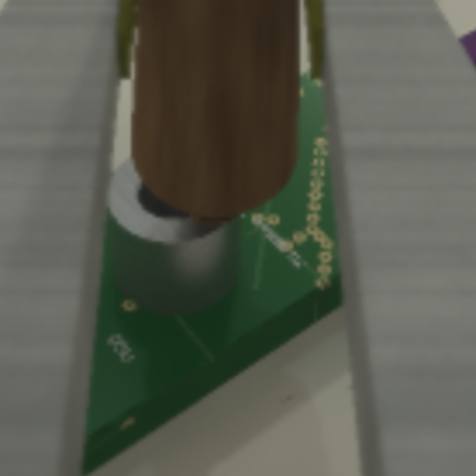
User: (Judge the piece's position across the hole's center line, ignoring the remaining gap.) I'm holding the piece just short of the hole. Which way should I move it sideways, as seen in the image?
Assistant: Left.
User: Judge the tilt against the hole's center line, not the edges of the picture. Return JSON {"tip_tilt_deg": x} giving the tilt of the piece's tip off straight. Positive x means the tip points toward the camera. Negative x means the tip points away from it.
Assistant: {"tip_tilt_deg": -10}
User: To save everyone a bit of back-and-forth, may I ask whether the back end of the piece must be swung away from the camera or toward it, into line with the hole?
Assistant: Away
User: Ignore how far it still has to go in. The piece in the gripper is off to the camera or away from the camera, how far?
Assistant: To the camera, 3 mm.
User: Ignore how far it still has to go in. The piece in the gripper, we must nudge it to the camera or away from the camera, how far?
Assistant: Away from the camera, 3 mm.
